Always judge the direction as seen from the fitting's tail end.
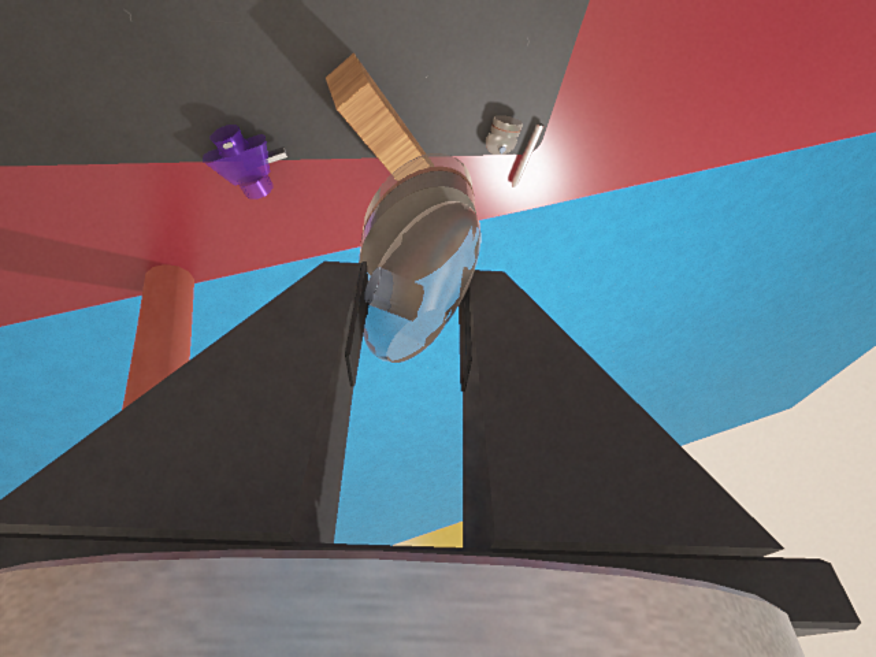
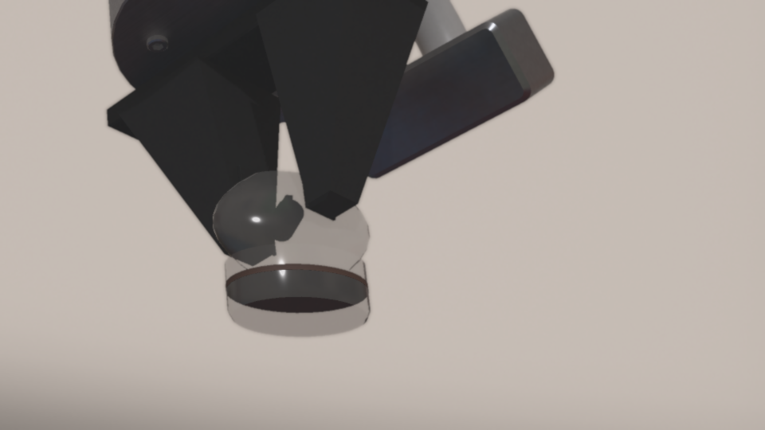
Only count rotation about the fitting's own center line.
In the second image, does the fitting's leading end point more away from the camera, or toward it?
toward

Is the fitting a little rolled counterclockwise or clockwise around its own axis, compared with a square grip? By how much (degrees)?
clockwise, 29.1 degrees

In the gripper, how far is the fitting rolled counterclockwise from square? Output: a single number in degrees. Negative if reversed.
-29.1
